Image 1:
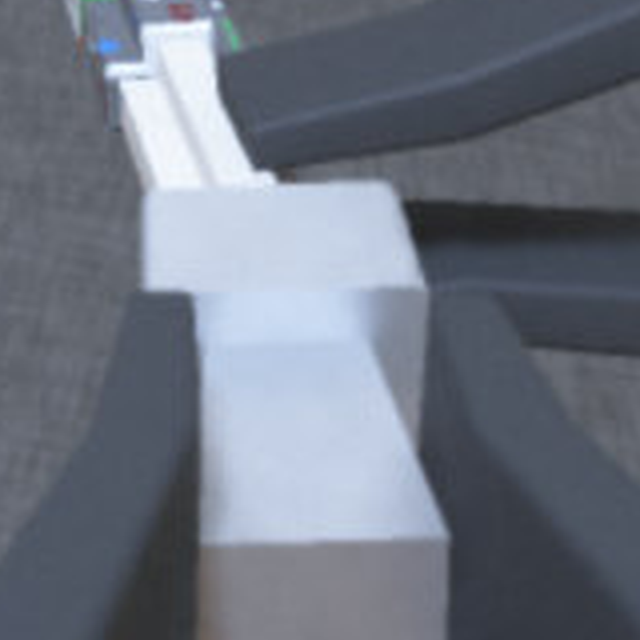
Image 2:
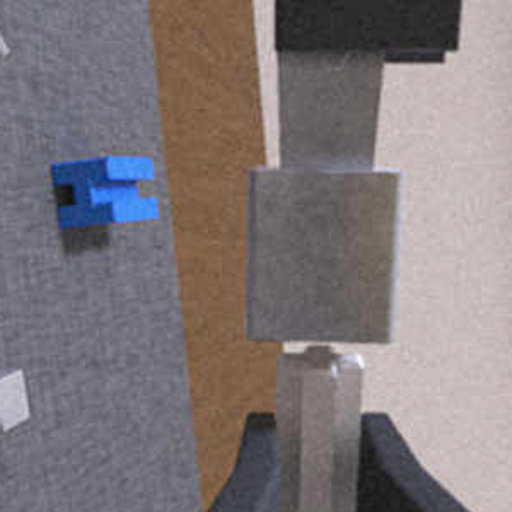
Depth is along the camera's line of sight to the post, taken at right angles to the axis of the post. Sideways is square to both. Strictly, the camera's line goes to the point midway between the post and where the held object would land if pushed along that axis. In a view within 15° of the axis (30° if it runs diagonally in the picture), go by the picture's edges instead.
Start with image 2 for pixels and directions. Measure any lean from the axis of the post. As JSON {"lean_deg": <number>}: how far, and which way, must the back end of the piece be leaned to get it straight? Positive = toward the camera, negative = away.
{"lean_deg": 6}

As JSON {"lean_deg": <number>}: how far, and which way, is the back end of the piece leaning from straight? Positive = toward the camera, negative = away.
{"lean_deg": -6}

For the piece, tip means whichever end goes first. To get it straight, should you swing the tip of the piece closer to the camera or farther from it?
farther
